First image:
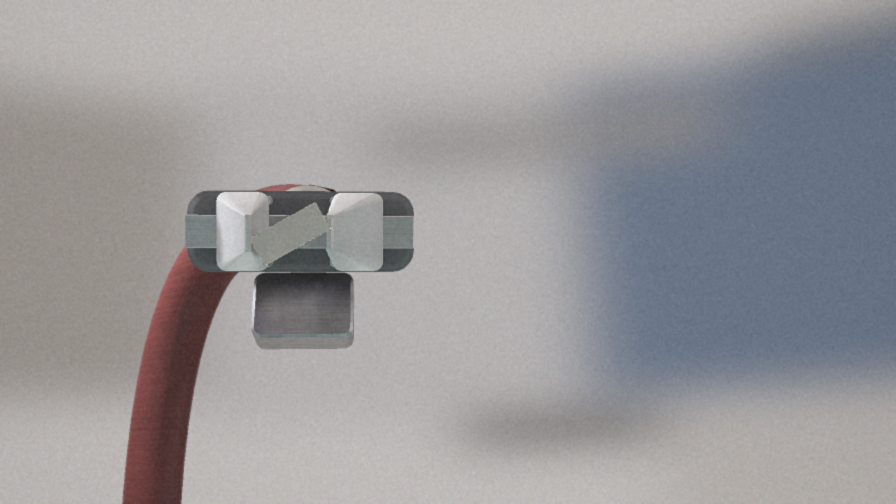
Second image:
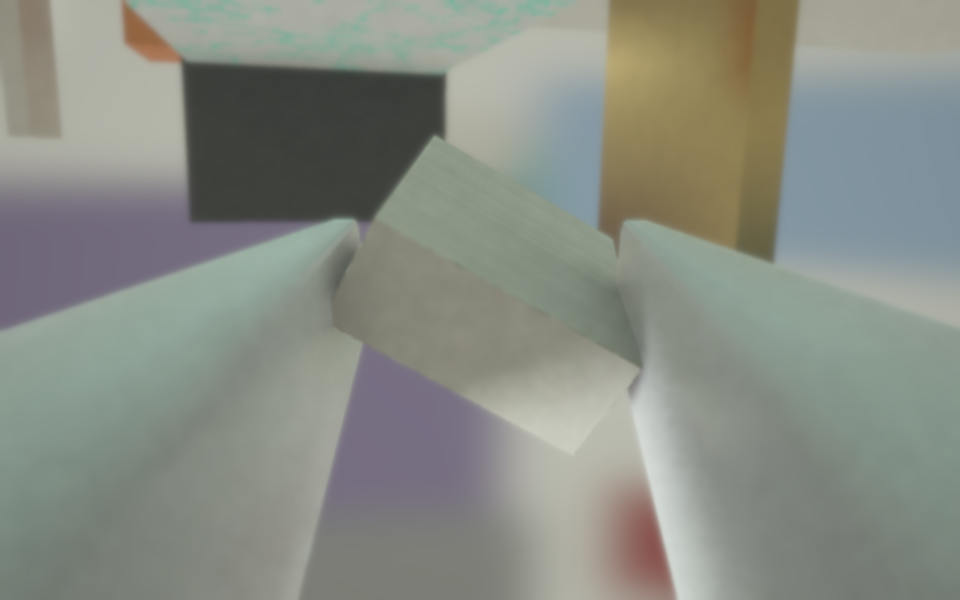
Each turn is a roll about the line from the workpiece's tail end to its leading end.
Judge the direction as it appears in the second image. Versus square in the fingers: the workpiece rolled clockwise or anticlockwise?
clockwise

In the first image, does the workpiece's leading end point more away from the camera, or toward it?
toward

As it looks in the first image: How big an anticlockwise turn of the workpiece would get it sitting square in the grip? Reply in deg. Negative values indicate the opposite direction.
-29.6

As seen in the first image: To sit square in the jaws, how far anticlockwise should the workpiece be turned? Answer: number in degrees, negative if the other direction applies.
-29.6

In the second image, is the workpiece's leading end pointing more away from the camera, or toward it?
away

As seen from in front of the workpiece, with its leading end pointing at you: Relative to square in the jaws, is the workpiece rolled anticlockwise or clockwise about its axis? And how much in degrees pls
29.6 degrees anticlockwise
